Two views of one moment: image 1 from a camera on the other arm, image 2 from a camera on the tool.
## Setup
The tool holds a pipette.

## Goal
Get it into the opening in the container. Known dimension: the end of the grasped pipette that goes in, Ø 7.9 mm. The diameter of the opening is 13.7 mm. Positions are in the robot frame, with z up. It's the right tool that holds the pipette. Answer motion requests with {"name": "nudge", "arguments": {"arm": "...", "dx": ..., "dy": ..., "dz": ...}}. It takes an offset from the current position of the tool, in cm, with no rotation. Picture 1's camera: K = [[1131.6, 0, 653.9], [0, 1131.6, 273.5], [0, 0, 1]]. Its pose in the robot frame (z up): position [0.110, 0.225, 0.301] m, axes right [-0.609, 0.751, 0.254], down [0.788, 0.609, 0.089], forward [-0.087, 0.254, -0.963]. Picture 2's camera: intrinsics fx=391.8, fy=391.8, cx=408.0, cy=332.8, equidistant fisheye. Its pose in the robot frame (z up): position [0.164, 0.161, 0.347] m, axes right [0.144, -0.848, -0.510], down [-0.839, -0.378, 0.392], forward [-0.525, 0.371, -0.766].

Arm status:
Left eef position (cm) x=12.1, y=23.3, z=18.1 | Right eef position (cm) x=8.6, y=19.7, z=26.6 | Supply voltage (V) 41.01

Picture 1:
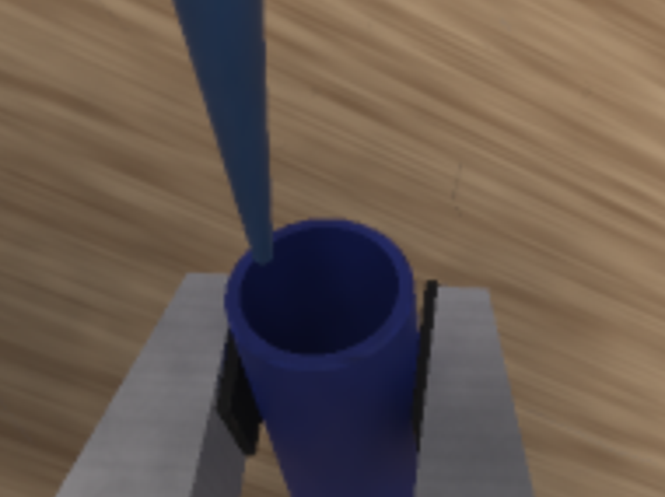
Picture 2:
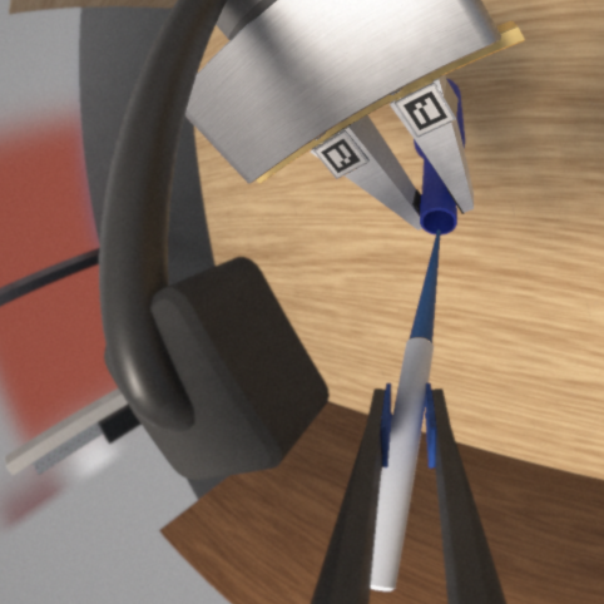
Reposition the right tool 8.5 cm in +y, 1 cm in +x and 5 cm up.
{"name": "nudge", "arguments": {"arm": "right", "dx": 1.0, "dy": 8.5, "dz": 5.0}}

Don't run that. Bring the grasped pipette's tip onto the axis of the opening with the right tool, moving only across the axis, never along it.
{"name": "nudge", "arguments": {"arm": "right", "dx": -0.4, "dy": 0.1, "dz": -0.2}}
